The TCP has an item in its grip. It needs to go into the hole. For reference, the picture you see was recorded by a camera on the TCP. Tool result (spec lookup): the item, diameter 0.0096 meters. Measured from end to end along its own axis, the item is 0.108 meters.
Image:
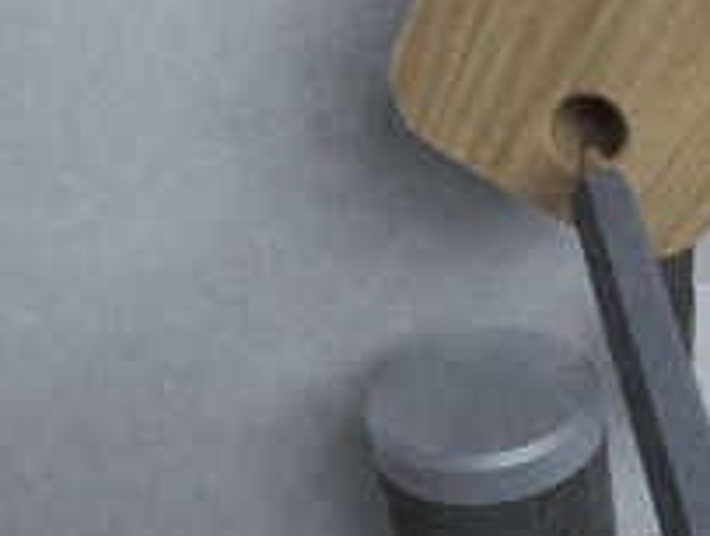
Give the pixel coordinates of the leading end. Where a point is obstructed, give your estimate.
(584, 142)
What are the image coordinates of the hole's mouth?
(585, 135)
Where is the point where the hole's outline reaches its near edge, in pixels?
(592, 99)
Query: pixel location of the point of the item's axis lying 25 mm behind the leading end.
(614, 240)
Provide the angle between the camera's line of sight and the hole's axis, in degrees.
25
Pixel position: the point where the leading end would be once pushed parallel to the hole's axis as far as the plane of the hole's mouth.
(586, 136)
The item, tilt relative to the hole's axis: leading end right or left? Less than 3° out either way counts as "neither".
left
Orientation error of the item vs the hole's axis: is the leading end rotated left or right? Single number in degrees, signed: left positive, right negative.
15
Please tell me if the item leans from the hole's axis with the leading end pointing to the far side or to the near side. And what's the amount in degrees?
3° to the near side
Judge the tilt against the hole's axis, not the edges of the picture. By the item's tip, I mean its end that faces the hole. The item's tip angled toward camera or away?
toward
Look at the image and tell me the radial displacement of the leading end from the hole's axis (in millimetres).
0.1
